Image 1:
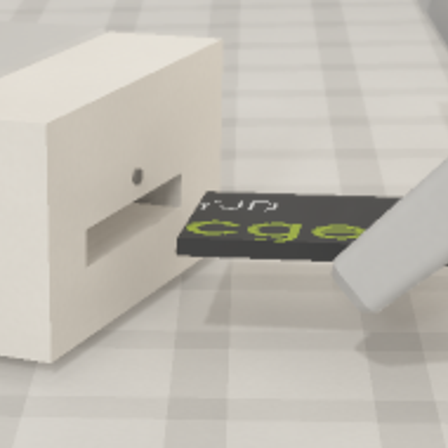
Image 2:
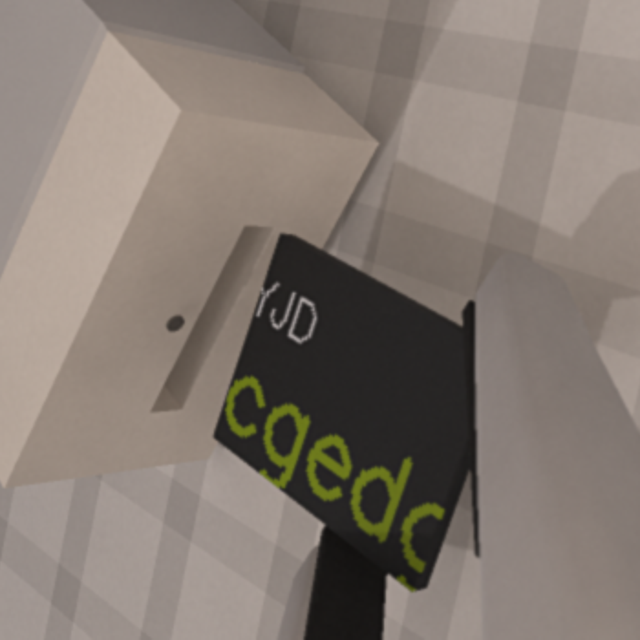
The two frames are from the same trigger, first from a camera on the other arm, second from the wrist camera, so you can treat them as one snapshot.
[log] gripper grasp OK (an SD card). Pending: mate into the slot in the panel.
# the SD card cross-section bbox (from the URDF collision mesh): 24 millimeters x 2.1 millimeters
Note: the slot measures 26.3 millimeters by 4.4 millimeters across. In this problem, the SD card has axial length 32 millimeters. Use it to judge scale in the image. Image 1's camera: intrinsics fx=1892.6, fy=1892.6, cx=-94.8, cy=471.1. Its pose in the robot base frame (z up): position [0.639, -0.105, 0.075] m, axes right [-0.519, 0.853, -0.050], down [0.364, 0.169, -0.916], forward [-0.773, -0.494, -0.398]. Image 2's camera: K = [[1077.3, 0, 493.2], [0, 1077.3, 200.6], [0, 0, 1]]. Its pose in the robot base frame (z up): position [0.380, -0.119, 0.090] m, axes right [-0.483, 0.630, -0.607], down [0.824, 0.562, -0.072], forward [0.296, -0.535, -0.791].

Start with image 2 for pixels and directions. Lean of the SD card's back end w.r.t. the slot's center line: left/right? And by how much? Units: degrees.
12° right

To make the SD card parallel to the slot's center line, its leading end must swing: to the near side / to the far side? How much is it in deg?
9° to the near side

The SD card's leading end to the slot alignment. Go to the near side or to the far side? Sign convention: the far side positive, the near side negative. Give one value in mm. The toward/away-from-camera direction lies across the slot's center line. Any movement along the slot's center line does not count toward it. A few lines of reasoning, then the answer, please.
Image 2: leading end at (252, 335), slot at (211, 321)
Image 1: leading end at (191, 222), slot at (136, 218)
Let g be the gap along the axis, d the offset away from image 2's camera, and s the offset to the right in image 2
s ≈ 2.5 mm
In image 2 it looks 3.9 mm out along the axis: 0.79 g + 0.61 d - 0.01 s = 3.9
In image 1 it looks -0.3 mm across the axis (down is positive): 0.94 d + 0.35 s = -0.3
Solving: g = 5.9 mm, d = -1.3 mm
Answer: 1.3

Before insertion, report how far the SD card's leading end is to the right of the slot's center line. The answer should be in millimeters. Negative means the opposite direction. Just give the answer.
2.5

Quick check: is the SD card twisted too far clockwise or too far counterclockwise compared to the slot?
clockwise
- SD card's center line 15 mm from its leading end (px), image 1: (321, 226)
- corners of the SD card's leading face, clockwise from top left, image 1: (205, 191), (204, 208), (175, 255), (176, 237)
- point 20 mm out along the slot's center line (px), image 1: (298, 236)
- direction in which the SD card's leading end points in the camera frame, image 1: [-0.96, -0.07, 0.27]
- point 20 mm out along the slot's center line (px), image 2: (307, 442)
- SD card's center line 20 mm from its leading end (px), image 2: (375, 416)
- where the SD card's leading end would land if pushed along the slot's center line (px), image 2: (225, 302)
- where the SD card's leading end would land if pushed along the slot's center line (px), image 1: (145, 216)
